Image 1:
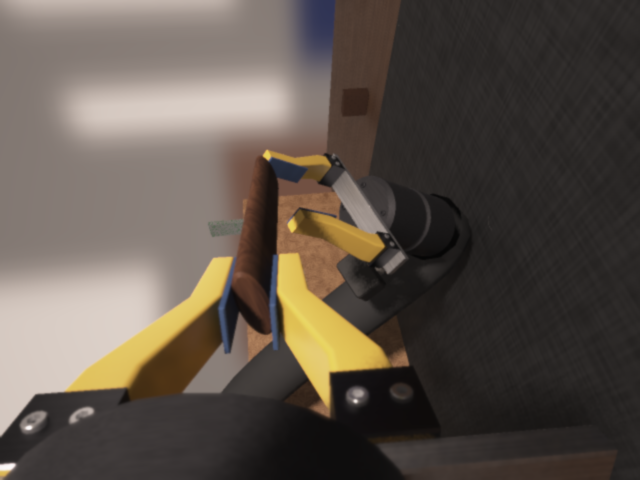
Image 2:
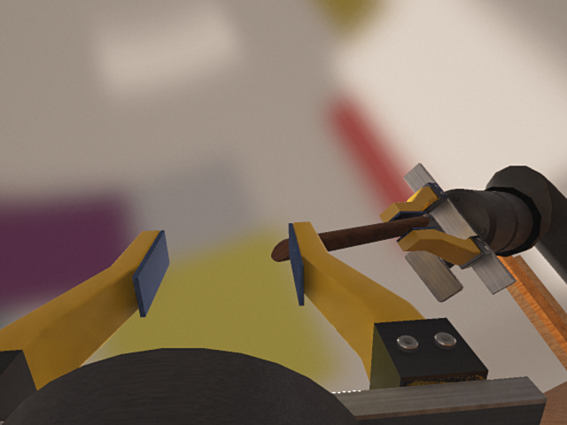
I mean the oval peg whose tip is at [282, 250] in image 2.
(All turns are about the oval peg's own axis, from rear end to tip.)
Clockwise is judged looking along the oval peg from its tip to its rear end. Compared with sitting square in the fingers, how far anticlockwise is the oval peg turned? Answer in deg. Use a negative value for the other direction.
-15

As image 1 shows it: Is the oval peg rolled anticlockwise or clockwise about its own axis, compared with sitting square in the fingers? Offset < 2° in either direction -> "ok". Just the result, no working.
anticlockwise

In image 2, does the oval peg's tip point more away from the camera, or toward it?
toward
